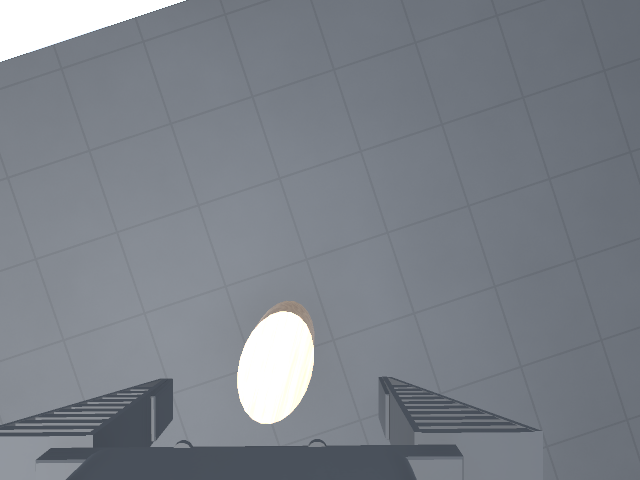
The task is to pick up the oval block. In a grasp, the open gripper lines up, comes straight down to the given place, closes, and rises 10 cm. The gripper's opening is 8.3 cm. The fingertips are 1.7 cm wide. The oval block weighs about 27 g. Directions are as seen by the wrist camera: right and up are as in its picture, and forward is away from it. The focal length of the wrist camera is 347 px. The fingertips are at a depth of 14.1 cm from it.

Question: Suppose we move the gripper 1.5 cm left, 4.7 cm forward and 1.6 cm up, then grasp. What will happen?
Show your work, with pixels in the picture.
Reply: Open fingertips: (182, 328) and (335, 327)
Their height above the table: 1.0 cm
Way in: clear.
The fingers overlap it by 1.8 cm from their tips.
Width at the pads: 3.3 cm
Once gripped, the pads press on it about 10° from head-on.
Weight: about 27 g
Center of mass: (278, 357), 1.5 cm horizontally from the middle of where it's gripped
The pads can hold that.
Answer: It's held firmly, and lifts cleanly.
